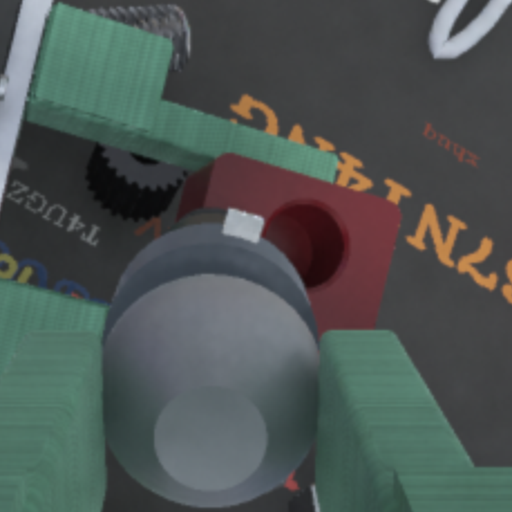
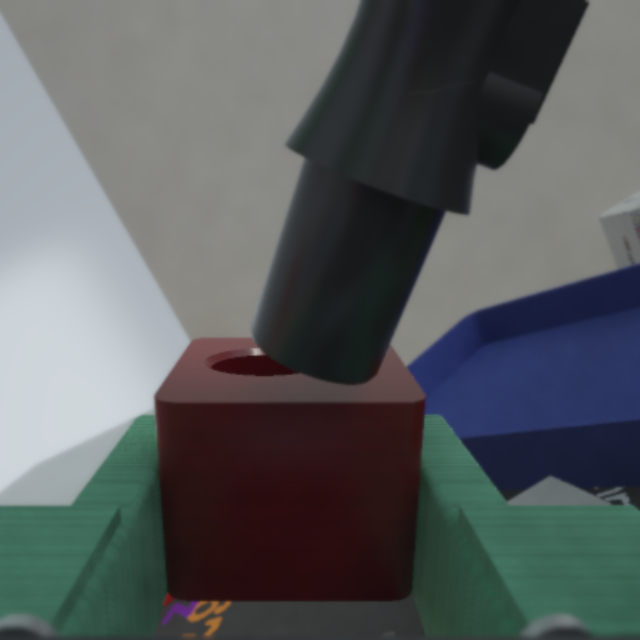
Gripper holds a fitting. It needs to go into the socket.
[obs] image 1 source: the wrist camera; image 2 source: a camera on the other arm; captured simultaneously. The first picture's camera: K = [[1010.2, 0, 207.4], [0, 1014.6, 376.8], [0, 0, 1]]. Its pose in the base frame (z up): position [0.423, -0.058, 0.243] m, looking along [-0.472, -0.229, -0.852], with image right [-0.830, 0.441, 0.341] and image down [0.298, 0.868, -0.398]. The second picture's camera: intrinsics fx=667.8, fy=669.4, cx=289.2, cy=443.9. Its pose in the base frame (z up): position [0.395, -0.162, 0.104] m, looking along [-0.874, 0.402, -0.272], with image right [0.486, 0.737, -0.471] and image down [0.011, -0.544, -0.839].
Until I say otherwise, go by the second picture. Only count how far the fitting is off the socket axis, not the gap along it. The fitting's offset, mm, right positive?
6.3 mm

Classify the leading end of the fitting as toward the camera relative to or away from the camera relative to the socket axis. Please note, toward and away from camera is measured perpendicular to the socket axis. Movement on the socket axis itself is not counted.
toward

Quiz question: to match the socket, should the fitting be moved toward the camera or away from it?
Away from it

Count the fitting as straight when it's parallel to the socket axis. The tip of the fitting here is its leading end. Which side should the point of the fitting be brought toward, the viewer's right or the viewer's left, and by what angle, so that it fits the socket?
The viewer's right, 18°

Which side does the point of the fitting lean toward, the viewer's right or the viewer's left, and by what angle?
The viewer's left, 18°

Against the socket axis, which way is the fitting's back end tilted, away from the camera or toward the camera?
toward

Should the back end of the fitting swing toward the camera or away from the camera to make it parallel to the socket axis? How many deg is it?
away, 9°
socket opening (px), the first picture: (305, 246)
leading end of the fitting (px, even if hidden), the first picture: (210, 249)
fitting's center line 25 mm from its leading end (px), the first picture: (210, 281)
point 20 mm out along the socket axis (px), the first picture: (341, 238)
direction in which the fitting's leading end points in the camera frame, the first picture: [0.00, -0.33, 0.94]
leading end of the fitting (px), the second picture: (313, 353)
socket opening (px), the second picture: (266, 360)
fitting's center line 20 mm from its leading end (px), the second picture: (375, 185)
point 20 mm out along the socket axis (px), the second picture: (264, 220)
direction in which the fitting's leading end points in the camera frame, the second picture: [-0.32, 0.83, 0.46]
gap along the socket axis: 5.5 mm
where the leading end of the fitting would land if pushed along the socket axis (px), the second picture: (312, 397)
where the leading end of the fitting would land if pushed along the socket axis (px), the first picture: (204, 251)
